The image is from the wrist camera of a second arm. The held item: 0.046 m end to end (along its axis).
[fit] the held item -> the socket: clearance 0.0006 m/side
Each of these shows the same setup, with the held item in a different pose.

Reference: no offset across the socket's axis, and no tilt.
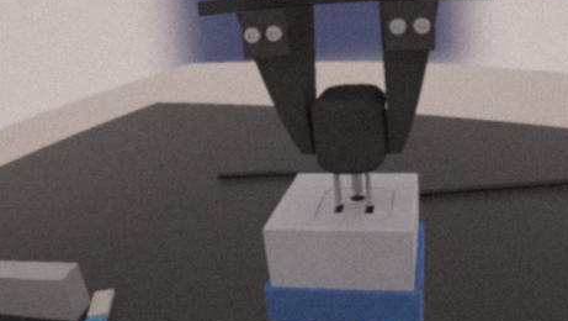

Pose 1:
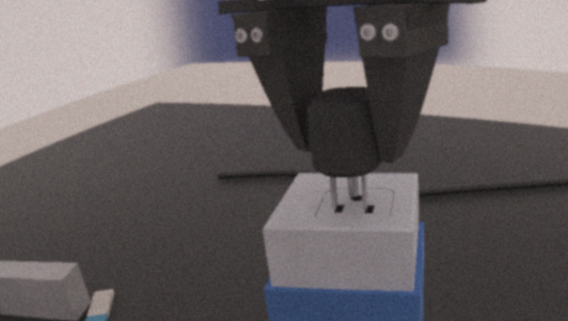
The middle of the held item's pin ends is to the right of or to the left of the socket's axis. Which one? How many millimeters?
2 mm left
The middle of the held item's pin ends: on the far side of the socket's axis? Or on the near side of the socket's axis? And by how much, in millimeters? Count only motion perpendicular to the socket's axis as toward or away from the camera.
0 mm
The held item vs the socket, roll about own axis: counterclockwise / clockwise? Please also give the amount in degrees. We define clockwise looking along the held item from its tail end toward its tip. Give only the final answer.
1° counterclockwise
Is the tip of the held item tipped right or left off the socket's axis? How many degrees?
0°
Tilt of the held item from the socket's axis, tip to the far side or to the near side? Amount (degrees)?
0°
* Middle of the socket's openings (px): (356, 203)
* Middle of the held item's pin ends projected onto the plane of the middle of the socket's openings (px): (352, 203)

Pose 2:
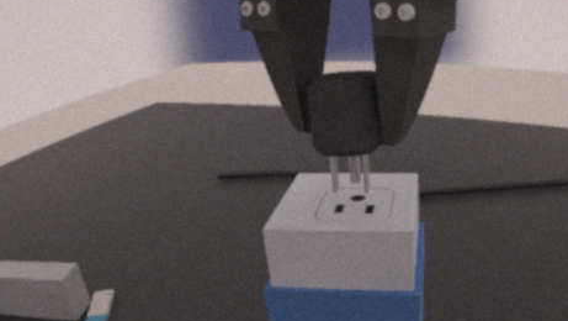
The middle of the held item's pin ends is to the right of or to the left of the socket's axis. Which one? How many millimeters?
1 mm left
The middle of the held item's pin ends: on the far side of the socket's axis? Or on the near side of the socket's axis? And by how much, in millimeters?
3 mm to the near side
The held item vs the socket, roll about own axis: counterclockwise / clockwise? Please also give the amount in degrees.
1° clockwise
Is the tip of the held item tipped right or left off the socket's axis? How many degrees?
0°
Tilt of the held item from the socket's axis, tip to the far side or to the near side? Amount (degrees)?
5° to the near side
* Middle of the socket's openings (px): (356, 203)
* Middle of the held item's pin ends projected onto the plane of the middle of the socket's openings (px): (355, 207)

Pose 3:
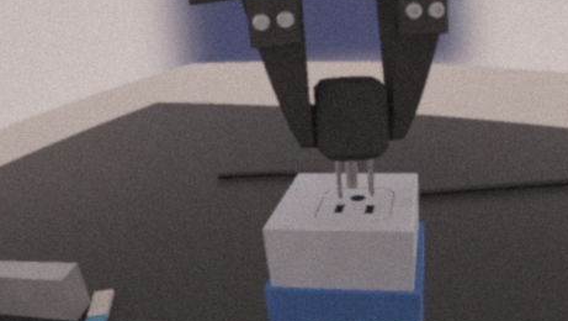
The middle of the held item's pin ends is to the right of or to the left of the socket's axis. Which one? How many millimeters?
1 mm left
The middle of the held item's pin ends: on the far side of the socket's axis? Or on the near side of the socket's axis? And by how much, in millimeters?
4 mm to the near side
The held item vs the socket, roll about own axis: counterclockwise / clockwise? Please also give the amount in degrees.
16° counterclockwise
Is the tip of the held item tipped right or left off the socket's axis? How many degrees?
1° left
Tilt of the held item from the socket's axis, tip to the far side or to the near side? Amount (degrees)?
6° to the near side
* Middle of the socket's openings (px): (356, 203)
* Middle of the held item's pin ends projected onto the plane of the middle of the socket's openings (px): (355, 208)

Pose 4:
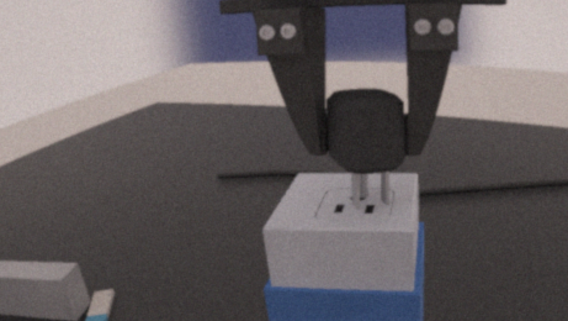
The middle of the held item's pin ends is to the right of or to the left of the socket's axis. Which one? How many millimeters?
5 mm right
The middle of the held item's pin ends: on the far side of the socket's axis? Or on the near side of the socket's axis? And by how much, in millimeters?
1 mm to the far side
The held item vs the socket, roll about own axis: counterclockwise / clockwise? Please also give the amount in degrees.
25° counterclockwise
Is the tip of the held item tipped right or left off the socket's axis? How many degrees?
2° left
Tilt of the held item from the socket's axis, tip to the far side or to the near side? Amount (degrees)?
4° to the near side
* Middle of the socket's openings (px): (356, 203)
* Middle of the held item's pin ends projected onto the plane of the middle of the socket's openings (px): (367, 202)

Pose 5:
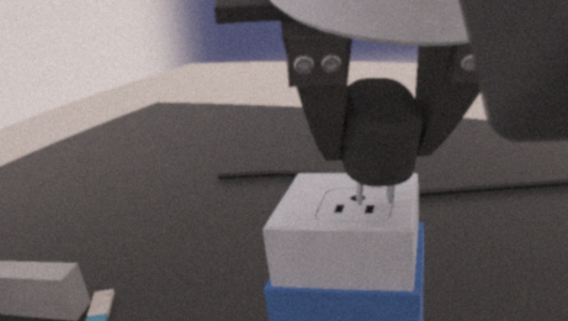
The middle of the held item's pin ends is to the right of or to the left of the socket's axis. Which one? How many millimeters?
7 mm right
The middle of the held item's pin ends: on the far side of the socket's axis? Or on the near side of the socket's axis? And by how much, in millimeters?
1 mm to the near side
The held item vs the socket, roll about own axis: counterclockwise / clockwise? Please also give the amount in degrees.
16° counterclockwise
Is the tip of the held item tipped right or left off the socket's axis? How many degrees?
6° left
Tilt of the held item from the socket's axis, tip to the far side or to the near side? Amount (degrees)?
20° to the far side
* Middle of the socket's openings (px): (356, 203)
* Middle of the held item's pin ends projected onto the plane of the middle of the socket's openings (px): (372, 203)

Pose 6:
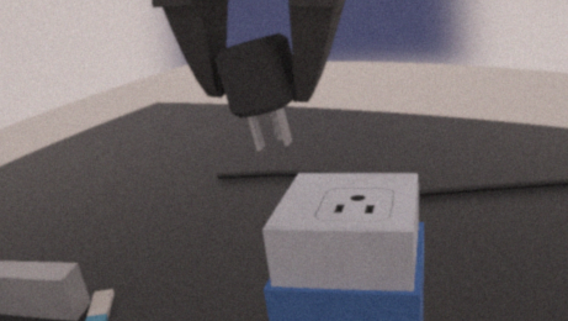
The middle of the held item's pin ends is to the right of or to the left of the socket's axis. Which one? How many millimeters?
31 mm left
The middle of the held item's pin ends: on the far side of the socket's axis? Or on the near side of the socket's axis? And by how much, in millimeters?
17 mm to the far side
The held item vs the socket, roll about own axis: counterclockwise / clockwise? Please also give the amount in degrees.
0°
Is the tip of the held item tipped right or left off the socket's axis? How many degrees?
9° right
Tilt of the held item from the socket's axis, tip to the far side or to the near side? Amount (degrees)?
3° to the near side
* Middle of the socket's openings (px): (356, 203)
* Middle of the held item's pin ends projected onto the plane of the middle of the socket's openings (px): (284, 195)

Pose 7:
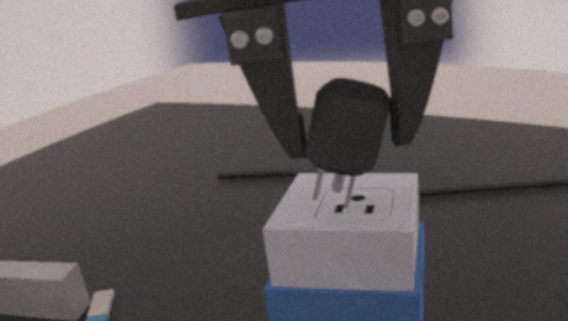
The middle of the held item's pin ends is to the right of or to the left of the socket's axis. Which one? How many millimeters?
9 mm left
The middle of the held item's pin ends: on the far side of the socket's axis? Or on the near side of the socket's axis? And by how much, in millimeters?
6 mm to the near side
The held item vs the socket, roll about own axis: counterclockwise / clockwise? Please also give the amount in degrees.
0°
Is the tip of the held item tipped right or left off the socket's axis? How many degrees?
15° left
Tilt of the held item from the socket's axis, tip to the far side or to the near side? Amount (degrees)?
3° to the far side
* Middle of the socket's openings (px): (356, 203)
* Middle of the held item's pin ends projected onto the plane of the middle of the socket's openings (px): (334, 211)
